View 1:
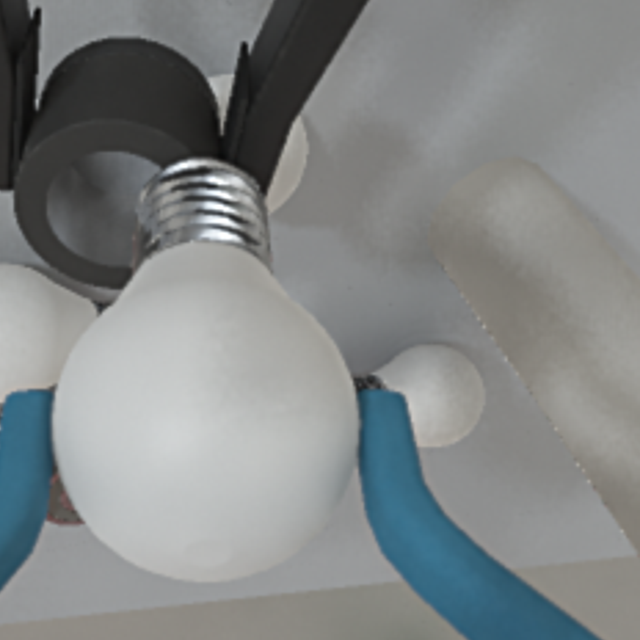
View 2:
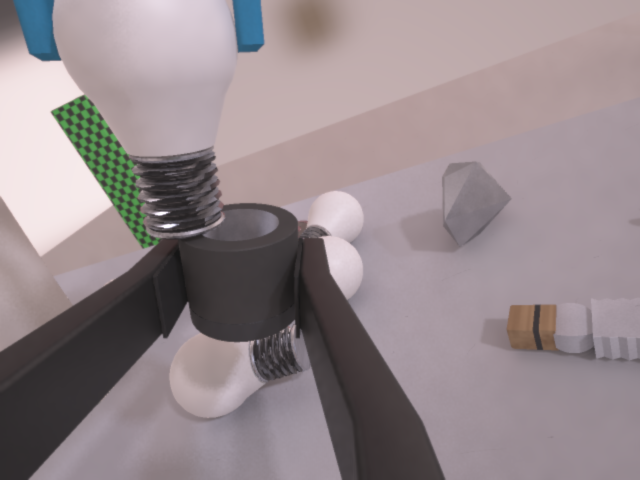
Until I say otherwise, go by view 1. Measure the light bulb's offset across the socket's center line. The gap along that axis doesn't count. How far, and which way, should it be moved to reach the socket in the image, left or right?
16.7 mm left
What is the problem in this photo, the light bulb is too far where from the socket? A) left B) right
B
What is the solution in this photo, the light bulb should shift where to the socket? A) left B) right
A
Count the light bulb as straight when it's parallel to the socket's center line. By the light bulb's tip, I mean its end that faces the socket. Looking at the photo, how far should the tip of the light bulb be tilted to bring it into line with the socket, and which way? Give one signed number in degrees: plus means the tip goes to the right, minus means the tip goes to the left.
2°
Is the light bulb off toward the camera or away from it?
toward
